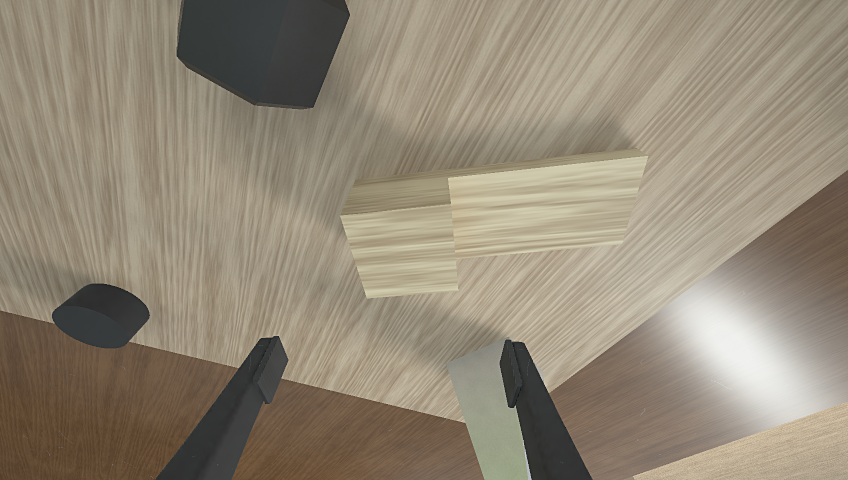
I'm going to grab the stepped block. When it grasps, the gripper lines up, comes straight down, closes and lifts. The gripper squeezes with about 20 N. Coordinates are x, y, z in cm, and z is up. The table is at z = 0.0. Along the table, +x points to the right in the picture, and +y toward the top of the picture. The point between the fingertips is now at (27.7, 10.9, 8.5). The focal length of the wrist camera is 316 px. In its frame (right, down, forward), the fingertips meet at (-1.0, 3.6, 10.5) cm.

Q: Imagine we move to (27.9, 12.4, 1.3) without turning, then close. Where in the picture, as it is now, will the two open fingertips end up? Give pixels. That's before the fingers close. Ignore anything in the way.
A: (335, 201) and (483, 203)

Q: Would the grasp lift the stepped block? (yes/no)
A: yes
